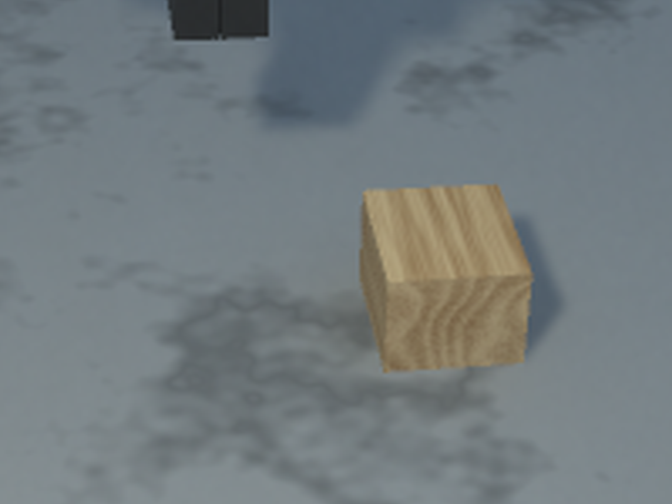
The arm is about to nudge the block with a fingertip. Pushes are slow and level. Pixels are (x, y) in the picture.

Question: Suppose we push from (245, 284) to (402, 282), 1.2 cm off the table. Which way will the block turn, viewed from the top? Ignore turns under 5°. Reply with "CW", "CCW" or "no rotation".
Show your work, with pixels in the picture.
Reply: In the picture, it goes mostly right.
The center of mass is at (442, 276). Projected to the push's height, it's at (441, 283).
The push's line passes through the center of mass.
Pushing right, through the center of mass, slides it with almost no turn.
Answer: no rotation
